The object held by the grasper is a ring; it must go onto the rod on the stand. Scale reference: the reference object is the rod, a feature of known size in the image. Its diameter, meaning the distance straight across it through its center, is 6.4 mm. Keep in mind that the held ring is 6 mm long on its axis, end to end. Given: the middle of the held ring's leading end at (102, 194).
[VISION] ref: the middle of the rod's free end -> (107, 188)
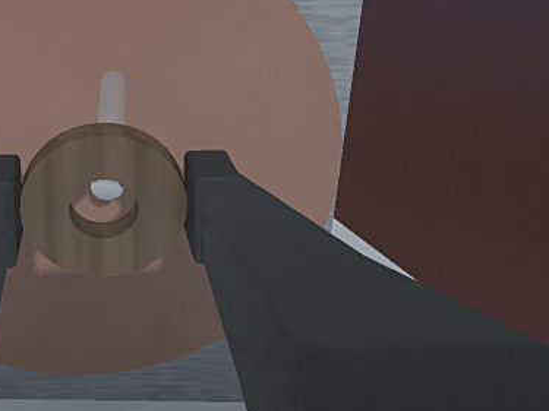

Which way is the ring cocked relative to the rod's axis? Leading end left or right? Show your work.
Leading end at (102, 194)
10 mm back along its center line: (104, 223)
If it were straight, that would be at (101, 222)
The difference has a component of 3.2 px right
At about 5.52 px/mm, that's 3.2 / 5.52 = 0.6 mm
Its tail end leans asin(0.6 / 10) = 3° that way, so its leading end points left
=> left

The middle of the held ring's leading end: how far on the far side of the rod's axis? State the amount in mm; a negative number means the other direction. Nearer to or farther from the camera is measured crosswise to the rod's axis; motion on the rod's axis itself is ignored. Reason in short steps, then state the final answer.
Leading end at (102, 194), rod at (107, 188)
Gap along the axis ≈ 2.8 mm
Pushed straight on, it lands at (103, 186)
Its miss has a component of 1.3 px towards the camera
Scale that way ≈ 4.41 px/mm
Offset = 1.3 / 4.41 = 0.3 mm
=> -0.3

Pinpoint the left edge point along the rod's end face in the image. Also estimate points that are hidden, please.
(93, 187)

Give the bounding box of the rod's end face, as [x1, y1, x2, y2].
[93, 176, 120, 199]

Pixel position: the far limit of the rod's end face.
(106, 199)

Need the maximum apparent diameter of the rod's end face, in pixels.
27 px

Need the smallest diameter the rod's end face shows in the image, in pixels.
23 px

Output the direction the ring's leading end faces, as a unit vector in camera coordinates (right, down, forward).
[-0.01, -0.48, 0.88]
